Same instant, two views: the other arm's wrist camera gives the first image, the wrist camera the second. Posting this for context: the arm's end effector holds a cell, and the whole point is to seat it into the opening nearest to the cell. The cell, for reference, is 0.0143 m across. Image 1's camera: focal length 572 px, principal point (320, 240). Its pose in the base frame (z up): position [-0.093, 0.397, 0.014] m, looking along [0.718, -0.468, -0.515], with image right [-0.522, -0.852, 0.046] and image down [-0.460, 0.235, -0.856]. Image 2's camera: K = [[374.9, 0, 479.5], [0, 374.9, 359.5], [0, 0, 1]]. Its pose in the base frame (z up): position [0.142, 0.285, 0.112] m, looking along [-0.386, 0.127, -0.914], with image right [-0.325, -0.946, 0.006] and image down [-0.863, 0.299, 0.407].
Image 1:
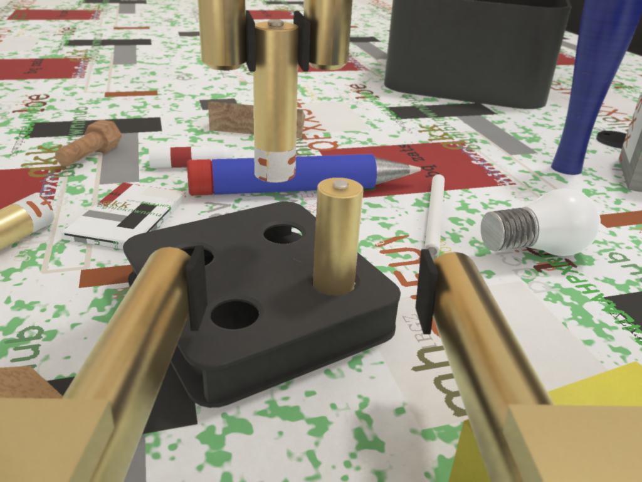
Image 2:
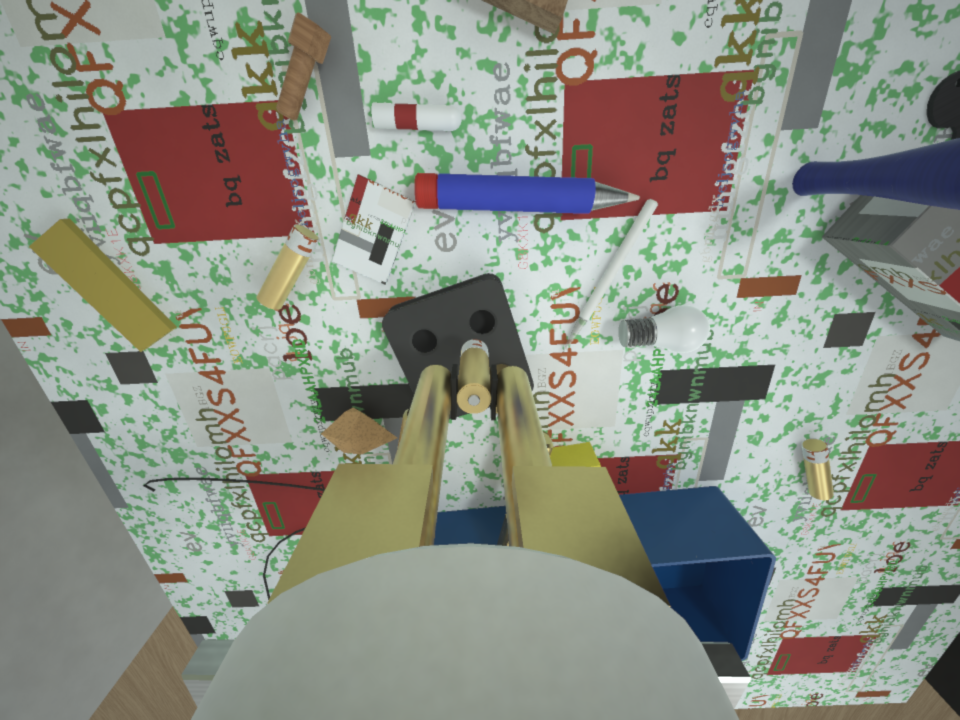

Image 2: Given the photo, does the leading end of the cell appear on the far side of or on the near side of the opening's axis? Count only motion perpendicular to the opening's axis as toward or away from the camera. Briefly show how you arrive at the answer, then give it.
Image 2: tip at (474, 351), opening at (482, 322)
Image 1: tip at (274, 174), opening at (282, 231)
Let g be the gap along the axis, d the offset away from image 2's camera, and s the offset to the right in image 2
s ≈ -4.4 mm
In image 2 it looks 15.1 mm out along the axis: 0.31 g + 0.95 d + 0.03 s = 15.1
In image 1 it looks 20.1 mm out along the axis: 0.86 g - 0.49 d + 0.09 s = 20.1
Solving: g = 27.8 mm, d = 7.0 mm
Answer: Far side
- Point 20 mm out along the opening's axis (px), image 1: (283, 185)
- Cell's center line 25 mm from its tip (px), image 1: (275, 104)
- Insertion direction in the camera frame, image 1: [-0.05, 0.86, 0.51]
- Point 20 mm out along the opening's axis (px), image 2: (482, 334)
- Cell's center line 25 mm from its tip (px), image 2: (474, 372)
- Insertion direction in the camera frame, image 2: [-0.01, -0.41, 0.91]
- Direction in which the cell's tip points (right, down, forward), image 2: [-0.01, -0.41, 0.91]
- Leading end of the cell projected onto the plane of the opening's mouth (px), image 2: (475, 333)
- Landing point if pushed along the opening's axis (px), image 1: (274, 241)
